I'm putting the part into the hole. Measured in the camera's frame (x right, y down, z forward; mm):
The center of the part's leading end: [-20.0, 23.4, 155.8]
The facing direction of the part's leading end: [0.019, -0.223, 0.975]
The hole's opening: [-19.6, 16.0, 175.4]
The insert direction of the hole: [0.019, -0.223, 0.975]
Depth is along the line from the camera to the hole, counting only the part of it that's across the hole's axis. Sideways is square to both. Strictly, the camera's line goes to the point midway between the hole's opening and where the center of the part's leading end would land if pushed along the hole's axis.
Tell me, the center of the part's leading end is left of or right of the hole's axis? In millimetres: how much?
right, 1.1 mm
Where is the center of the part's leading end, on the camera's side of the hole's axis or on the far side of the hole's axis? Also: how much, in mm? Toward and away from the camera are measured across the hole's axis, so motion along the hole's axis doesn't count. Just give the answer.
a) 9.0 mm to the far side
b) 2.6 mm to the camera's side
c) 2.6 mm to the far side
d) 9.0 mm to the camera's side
c
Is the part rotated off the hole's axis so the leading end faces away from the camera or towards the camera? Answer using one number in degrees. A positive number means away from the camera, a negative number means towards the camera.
0
